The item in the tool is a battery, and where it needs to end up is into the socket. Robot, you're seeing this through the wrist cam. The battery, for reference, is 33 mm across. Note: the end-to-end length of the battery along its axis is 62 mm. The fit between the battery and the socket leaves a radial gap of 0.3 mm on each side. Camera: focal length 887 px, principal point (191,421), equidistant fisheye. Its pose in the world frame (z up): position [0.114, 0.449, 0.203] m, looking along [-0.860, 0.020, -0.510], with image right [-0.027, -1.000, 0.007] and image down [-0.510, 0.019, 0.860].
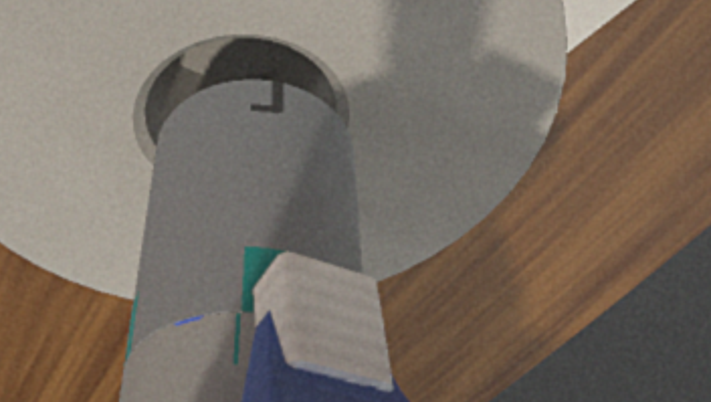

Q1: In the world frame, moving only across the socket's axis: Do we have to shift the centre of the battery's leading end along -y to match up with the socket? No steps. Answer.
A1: no
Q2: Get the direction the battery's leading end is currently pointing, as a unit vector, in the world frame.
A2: [-0.02, -0.08, -1.00]
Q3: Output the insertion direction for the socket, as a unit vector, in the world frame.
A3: [0.00, 0.00, -1.00]
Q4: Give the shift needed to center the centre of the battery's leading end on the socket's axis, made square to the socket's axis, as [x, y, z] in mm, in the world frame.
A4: [0.4, 1.9, 0.0]
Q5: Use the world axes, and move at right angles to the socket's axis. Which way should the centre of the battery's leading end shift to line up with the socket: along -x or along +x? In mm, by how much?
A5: 0 mm
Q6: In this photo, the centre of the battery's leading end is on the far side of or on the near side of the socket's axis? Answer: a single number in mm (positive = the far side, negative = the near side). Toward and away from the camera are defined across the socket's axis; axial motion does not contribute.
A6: 1
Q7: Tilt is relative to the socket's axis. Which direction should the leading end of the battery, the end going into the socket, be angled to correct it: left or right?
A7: left
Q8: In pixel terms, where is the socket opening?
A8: (241,122)
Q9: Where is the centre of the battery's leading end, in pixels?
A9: (255,157)
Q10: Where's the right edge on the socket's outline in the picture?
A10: (337,116)
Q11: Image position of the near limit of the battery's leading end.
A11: (249,78)
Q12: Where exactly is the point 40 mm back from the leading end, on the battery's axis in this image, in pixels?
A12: (247,349)
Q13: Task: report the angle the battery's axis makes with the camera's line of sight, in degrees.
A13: 41°
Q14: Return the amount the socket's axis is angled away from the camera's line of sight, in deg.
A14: 40°
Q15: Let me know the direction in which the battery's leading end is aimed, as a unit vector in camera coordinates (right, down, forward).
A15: [0.07, -0.85, 0.52]
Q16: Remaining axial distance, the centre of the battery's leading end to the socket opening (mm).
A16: 9 mm
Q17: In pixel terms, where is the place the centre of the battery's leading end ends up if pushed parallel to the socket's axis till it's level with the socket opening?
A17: (252,123)
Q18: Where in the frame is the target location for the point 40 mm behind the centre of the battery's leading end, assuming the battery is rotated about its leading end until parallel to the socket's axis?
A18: (269,352)
